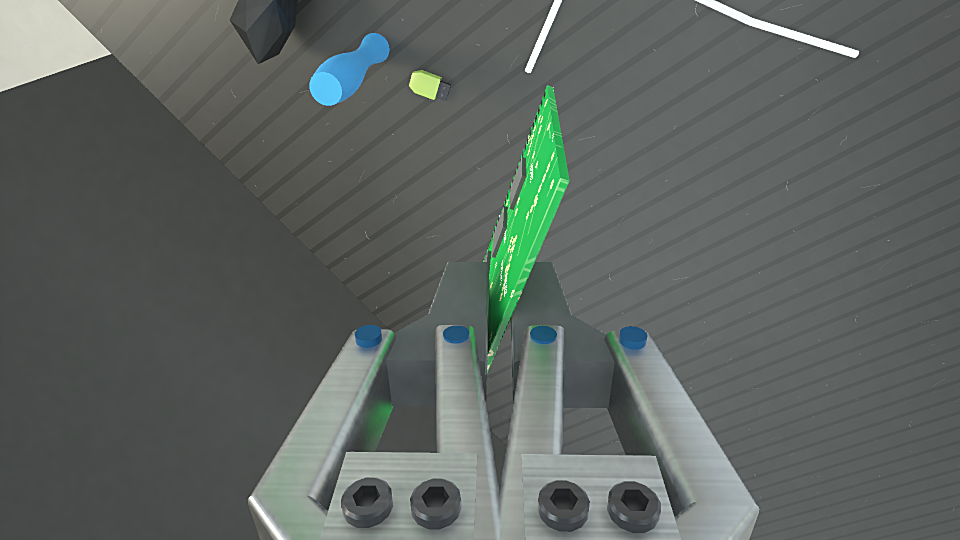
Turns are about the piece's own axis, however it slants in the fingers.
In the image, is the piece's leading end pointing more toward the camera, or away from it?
Away
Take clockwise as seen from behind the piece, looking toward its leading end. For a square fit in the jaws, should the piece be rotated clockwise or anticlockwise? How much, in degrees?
17.9° anticlockwise
